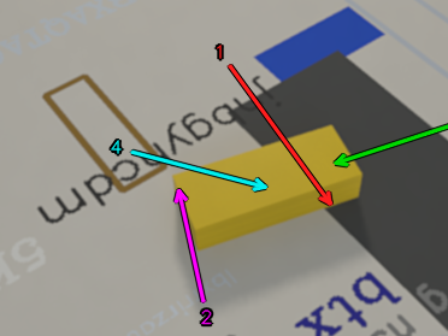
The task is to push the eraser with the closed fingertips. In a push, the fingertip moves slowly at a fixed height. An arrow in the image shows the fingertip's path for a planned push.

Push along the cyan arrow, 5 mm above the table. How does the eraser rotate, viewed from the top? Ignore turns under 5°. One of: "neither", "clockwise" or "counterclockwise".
counterclockwise
